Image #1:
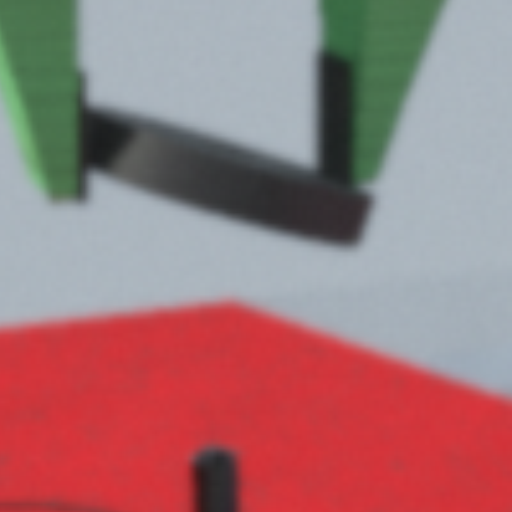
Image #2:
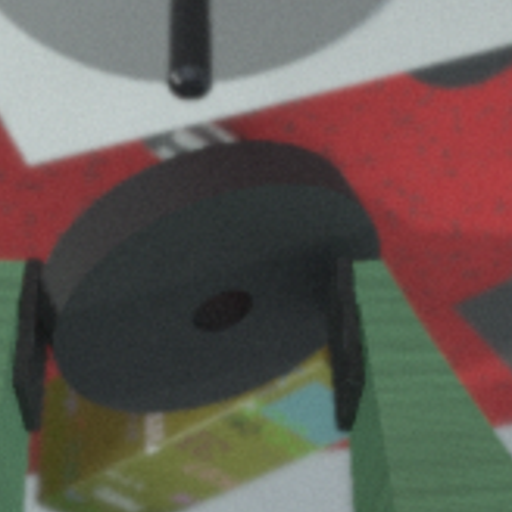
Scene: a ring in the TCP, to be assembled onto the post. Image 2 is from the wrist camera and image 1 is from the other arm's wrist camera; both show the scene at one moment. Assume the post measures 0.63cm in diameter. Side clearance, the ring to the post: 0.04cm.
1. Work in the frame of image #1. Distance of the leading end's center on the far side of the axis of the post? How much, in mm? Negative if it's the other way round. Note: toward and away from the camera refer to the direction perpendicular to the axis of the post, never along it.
0.7
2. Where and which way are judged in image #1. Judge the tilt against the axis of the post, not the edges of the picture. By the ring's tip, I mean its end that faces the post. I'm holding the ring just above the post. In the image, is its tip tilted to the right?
No
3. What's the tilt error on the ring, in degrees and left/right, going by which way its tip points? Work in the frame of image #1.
18.9° left
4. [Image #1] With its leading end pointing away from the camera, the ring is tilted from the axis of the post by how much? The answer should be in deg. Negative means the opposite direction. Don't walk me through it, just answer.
-3.4
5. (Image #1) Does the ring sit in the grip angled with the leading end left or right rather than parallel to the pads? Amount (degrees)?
19.1° left
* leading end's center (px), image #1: (216, 202)
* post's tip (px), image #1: (214, 448)
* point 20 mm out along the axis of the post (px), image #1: (210, 297)
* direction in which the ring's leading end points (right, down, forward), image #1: [-0.31, 0.95, 0.05]
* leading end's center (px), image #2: (201, 265)
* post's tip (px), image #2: (190, 89)
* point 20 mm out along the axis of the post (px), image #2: (190, 192)
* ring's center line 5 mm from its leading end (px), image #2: (216, 297)
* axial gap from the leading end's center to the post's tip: 32.2 mm
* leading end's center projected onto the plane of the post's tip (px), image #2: (199, 87)
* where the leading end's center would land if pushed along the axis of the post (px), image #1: (223, 446)
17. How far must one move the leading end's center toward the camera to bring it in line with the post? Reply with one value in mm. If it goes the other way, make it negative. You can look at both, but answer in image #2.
-0.4
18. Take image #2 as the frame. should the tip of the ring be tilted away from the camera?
yes
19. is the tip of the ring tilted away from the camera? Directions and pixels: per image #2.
no
